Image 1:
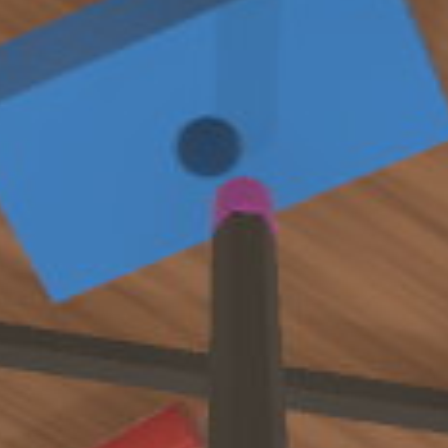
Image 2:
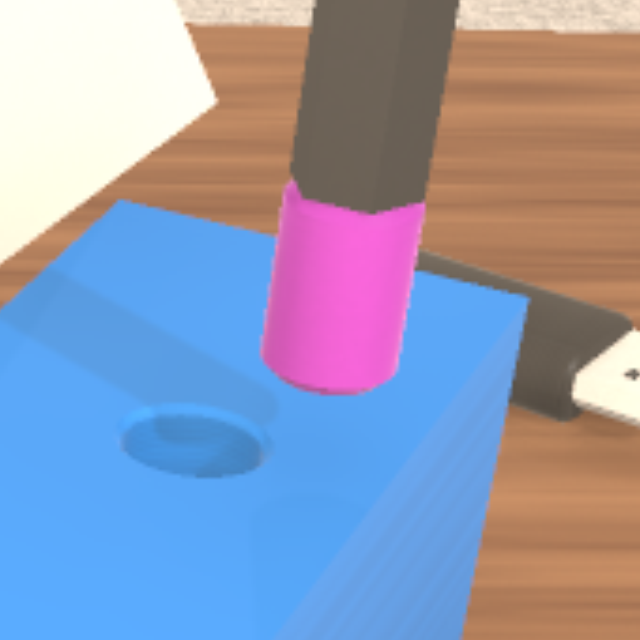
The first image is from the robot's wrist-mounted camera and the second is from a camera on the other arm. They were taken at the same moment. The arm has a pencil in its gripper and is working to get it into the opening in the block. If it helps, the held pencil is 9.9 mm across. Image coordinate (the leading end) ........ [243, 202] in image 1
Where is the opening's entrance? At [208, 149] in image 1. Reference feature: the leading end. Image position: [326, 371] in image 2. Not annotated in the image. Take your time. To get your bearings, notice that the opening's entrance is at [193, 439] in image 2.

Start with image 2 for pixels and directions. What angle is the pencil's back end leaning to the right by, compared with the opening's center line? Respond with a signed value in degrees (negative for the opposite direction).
0
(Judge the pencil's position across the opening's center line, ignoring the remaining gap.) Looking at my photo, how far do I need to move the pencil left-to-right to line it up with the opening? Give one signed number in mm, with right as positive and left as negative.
-8.8 mm
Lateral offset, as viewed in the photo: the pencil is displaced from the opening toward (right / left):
Right
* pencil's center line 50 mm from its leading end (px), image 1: [245, 338]
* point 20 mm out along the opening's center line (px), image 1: [207, 193]
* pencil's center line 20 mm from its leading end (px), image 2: [368, 108]
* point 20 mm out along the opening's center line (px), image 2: [228, 186]
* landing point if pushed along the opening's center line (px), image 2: [312, 455]
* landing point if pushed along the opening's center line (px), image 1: [243, 187]
